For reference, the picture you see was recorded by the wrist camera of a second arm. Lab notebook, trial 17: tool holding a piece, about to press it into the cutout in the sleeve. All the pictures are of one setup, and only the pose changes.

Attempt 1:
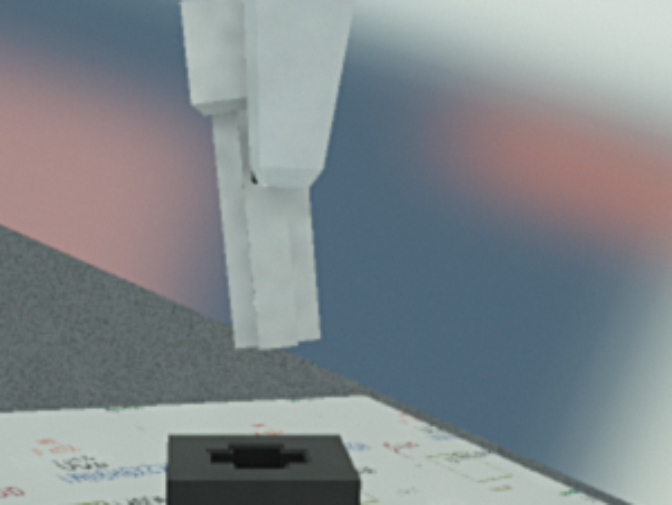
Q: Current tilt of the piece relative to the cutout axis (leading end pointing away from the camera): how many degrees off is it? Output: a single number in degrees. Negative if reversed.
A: 0

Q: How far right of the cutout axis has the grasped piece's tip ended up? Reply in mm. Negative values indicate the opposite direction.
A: 1.6

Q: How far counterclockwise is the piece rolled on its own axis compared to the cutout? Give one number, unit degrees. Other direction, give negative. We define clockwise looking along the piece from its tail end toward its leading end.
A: -1

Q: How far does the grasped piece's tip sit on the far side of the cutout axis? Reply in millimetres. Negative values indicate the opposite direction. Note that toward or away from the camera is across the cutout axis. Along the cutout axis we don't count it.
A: 3.2

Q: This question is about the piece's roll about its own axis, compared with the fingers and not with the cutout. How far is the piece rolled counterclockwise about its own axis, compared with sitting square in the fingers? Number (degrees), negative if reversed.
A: -8
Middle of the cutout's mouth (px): (258, 455)

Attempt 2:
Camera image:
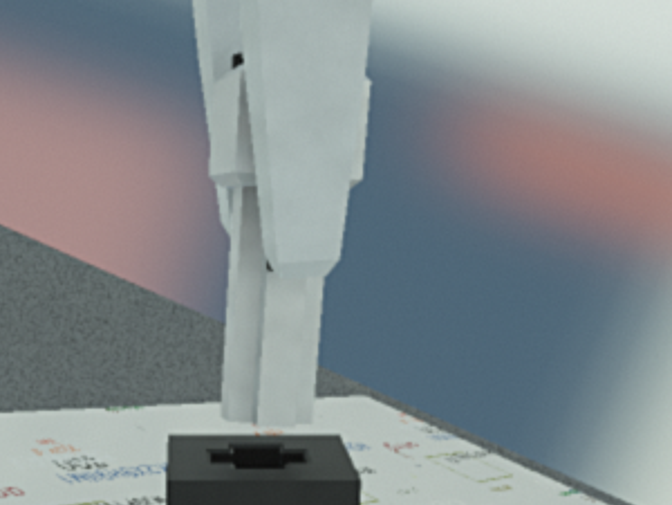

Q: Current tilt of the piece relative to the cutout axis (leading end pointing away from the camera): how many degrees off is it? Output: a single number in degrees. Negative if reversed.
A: -5

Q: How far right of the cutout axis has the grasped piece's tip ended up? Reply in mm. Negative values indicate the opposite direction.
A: 0.6

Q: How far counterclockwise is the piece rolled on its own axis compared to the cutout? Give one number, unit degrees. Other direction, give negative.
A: 10

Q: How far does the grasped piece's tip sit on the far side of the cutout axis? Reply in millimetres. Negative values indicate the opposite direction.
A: -1.3

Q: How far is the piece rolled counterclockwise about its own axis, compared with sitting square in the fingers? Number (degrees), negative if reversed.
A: 0
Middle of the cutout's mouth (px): (258, 455)

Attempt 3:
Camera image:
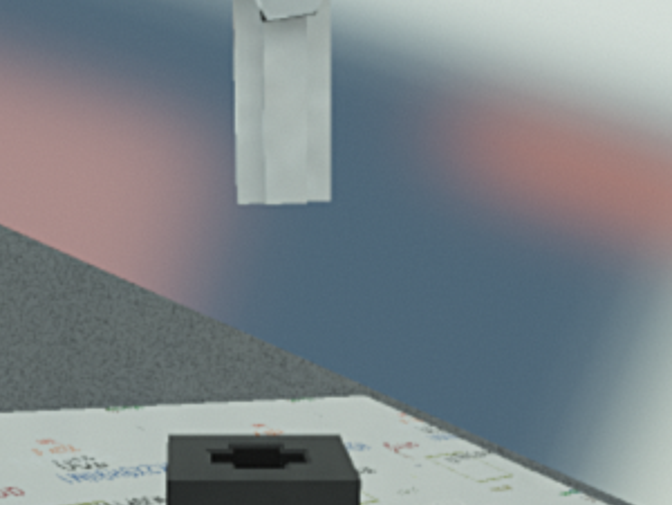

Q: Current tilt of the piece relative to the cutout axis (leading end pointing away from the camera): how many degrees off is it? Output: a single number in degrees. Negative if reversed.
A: -1

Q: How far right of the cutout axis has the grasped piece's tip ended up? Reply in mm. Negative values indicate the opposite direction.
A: 1.8

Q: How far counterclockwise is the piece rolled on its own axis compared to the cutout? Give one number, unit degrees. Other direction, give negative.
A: 0
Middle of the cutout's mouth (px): (258, 455)

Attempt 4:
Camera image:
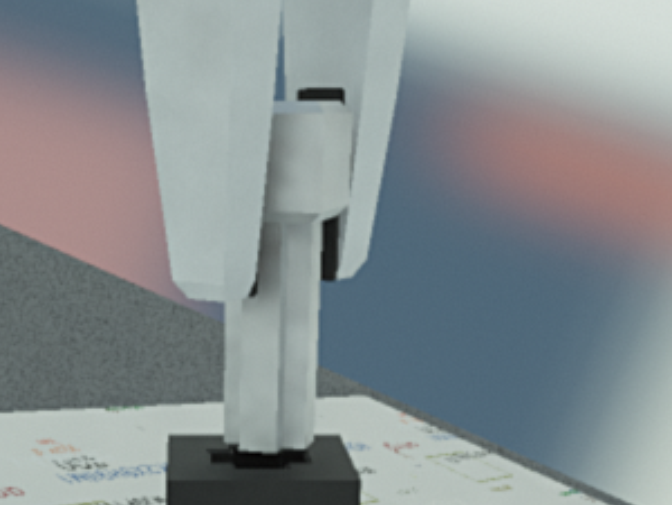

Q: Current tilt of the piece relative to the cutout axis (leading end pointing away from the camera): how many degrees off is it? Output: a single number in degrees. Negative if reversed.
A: 0

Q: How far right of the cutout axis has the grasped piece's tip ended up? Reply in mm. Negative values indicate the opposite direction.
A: 1.0

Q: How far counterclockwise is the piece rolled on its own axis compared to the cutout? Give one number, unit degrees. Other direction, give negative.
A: -19

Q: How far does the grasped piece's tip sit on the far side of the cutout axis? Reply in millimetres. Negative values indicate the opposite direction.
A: 1.4

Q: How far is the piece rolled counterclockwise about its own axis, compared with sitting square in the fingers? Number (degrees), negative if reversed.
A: 18
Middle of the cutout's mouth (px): (258, 455)

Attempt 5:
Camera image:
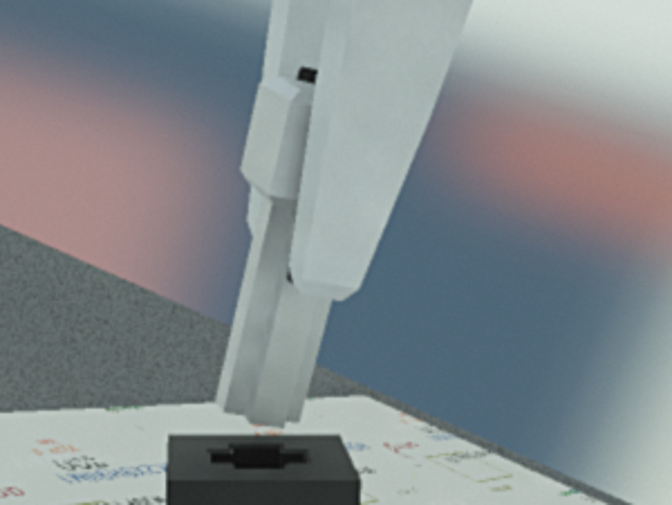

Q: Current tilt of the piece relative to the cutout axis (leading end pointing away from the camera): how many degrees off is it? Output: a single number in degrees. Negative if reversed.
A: 5

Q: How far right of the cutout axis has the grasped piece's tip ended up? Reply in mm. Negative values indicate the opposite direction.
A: -0.2

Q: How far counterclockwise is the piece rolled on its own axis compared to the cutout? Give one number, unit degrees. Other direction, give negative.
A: 12

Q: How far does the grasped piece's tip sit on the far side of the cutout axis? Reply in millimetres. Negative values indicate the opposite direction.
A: 7.7

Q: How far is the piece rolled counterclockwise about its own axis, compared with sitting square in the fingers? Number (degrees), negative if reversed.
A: 1
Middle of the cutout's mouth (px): (258, 455)

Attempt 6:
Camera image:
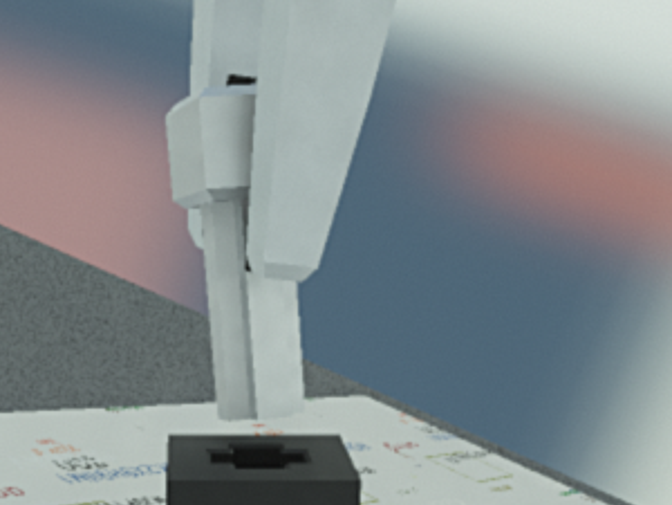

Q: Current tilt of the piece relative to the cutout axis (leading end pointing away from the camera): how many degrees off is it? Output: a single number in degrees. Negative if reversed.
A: -7

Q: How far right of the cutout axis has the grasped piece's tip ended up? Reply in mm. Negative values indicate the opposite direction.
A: 0.2

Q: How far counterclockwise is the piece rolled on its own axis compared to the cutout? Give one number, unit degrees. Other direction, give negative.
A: 17

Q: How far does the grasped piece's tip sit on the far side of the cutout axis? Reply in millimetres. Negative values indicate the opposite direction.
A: 7.8

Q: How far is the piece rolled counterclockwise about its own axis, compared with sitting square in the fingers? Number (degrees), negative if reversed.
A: 0
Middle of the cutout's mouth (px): (258, 455)

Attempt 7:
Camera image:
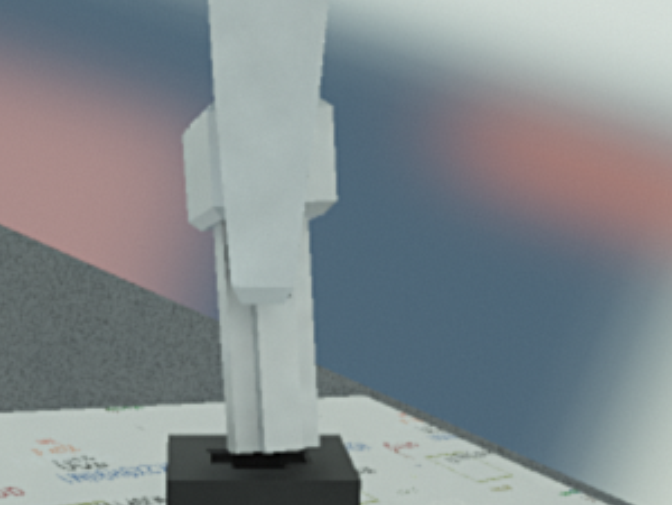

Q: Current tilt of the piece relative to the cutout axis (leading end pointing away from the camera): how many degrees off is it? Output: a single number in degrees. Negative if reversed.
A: -10

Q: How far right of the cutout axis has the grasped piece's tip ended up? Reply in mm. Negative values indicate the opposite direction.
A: 1.4

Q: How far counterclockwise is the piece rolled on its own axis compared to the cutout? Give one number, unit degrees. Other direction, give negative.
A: 11

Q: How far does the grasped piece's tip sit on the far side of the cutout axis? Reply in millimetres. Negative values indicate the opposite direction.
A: -1.0

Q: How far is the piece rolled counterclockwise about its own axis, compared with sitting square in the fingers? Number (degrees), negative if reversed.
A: 17
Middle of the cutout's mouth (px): (258, 455)

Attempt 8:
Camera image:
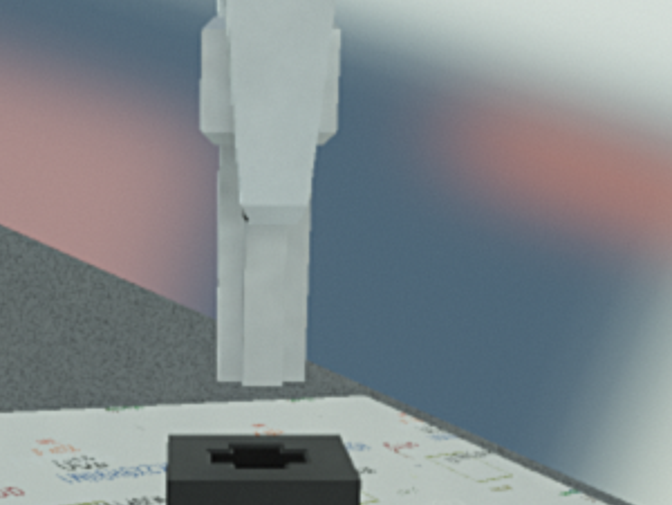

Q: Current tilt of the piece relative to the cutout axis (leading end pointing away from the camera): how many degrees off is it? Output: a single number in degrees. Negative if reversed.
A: 0

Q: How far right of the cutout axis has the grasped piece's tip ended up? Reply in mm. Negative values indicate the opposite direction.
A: 0.0

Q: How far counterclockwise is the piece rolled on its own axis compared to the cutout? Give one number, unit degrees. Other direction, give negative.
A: 0

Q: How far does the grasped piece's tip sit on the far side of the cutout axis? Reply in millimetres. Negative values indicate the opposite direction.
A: 0.0

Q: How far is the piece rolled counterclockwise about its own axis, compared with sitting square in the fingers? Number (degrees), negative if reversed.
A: 0
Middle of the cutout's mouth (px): (258, 455)
